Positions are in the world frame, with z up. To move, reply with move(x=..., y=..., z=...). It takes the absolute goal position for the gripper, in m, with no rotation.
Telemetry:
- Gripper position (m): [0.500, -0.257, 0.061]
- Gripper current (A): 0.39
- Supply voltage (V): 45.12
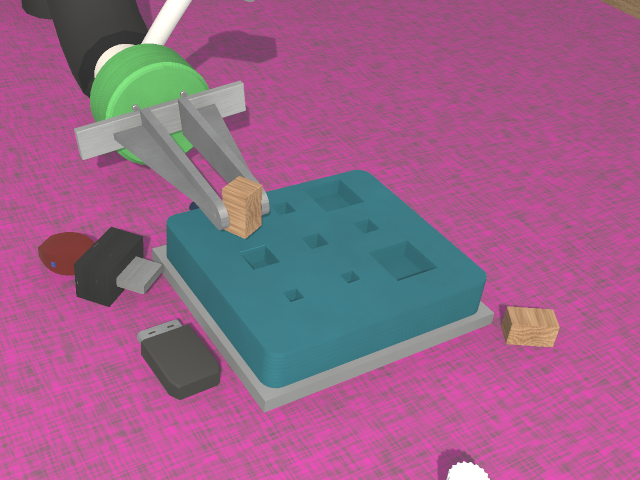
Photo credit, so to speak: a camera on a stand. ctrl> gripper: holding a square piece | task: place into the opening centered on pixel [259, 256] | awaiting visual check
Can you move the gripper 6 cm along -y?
move(x=0.500, y=-0.317, z=0.061)

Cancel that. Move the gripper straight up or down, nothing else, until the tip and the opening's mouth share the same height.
move(x=0.500, y=-0.257, z=0.047)
